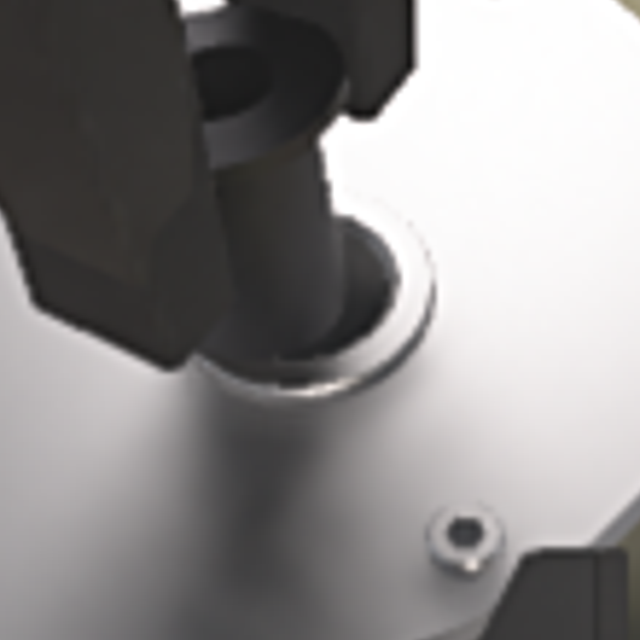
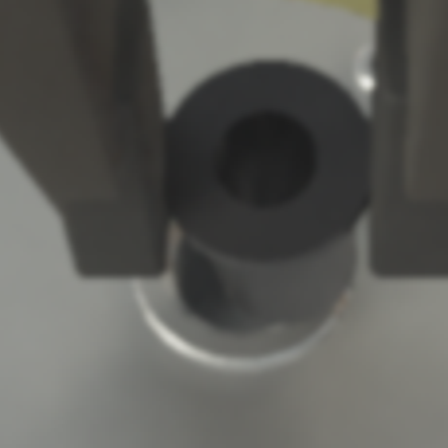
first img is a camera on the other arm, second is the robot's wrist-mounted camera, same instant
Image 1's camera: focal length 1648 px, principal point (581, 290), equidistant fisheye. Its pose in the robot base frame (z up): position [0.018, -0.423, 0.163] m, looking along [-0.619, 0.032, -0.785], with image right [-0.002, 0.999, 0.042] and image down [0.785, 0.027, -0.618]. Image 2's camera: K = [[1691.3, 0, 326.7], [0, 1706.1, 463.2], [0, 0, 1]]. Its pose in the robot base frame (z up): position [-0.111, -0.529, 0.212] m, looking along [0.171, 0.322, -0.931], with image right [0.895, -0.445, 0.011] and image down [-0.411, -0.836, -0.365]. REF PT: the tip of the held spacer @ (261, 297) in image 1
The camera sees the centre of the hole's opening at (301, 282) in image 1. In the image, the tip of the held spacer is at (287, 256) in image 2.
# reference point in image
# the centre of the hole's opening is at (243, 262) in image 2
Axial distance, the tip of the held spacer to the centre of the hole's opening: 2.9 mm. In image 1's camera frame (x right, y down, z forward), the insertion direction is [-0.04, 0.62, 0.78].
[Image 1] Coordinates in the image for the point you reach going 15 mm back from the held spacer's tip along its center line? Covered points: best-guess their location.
(233, 172)
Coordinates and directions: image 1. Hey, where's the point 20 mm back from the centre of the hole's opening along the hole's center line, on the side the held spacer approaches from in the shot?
(280, 134)
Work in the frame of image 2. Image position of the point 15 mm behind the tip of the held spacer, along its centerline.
(275, 200)
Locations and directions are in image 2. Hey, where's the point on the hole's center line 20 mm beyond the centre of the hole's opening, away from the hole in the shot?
(236, 168)
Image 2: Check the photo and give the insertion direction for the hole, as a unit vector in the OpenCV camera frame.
[-0.01, 0.36, 0.93]
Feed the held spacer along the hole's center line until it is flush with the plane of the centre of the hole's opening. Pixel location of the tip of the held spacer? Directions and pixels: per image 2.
(287, 268)
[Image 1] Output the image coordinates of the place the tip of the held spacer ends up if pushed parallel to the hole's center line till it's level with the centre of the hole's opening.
(265, 316)
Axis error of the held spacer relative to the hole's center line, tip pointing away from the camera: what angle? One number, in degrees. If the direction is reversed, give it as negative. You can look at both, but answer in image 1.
-7.1
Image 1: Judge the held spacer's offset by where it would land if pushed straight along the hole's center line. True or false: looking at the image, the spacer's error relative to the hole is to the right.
False
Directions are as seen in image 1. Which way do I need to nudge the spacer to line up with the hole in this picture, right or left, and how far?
Right, 3.8 mm
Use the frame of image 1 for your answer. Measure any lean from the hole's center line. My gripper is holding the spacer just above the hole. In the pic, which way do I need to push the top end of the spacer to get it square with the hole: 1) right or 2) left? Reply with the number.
1
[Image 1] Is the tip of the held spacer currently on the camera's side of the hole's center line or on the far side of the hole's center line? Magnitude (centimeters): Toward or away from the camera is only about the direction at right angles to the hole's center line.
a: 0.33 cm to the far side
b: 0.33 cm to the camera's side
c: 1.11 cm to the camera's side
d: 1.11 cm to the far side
b
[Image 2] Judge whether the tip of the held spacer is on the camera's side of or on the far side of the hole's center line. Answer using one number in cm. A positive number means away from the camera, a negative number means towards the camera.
-0.11
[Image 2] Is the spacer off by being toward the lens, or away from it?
Toward the lens, 1.1 mm.
